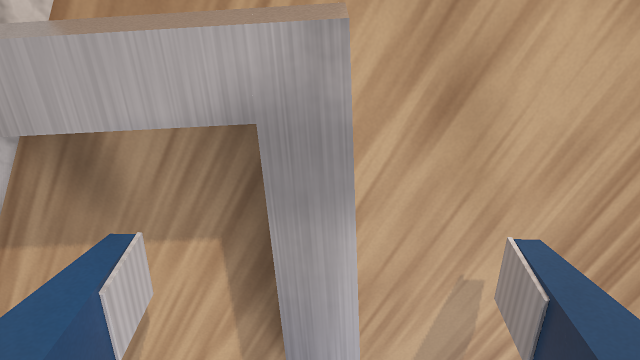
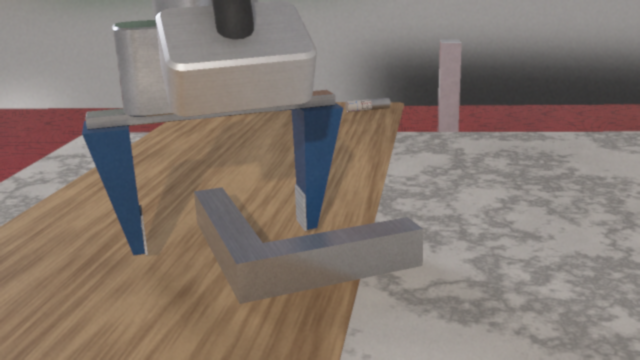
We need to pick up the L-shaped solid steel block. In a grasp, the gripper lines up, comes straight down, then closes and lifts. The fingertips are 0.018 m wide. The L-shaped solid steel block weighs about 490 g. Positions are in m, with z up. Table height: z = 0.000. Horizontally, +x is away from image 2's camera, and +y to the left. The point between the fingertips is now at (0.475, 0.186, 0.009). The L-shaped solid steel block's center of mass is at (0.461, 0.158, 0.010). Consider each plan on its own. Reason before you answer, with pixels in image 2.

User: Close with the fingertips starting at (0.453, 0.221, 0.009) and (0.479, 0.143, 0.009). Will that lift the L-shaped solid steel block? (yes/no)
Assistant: Open fingertips: (150, 257) and (306, 231)
Their height above the table: 0.009 m
Way in: clear.
The fingers overlap it by 0.011 m from their tips.
Width at the pads: 0.017 m
Once gripped, the pads press on it head-on.
Weight: about 490 g
Center of mass: (276, 244), 0.023 m horizontally from the middle of where it's gripped
The pads can hold that.
Answer: yes

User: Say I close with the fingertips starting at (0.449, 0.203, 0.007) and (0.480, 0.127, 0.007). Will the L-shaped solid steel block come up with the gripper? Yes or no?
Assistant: Open fingertips: (184, 262) and (337, 233)
Their height above the table: 0.007 m
Way in: clear.
The fingers overlap it by 0.013 m from their tips.
Width at the pads: 0.017 m
Once gripped, the pads press on it head-on.
Weight: about 490 g
Center of mass: (276, 244), 0.020 m horizontally from the middle of where it's gripped
The pads can hold that.
Answer: Yes

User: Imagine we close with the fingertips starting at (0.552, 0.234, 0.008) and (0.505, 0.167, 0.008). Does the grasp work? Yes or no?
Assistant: Open fingertips: (167, 192) and (266, 216)
Their height above the table: 0.008 m
Way in: clear.
The fingers overlap it by 0.012 m from their tips.
They only catch its edge, so the first finger pushes it aside.
Answer: No

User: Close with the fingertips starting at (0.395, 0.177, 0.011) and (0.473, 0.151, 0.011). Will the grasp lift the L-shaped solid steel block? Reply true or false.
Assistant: Open fingertips: (221, 311) and (291, 234)
Their height above the table: 0.011 m
Way in: clear.
The fingers overlap it by 0.010 m from their tips.
Width at the pads: 0.032 m
Once gripped, the pads press on it about 20° from head-on.
Weight: about 490 g
Center of mass: (276, 244), 0.028 m horizontally from the middle of where it's gripped
The pads can hold that.
Answer: true

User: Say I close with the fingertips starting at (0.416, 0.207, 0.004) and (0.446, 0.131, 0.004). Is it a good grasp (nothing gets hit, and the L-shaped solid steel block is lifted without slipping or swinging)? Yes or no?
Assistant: Open fingertips: (162, 302) and (330, 266)
Their height above the table: 0.004 m
Way in: a finger hits the L-shaped solid steel block at (326, 232).
Answer: No
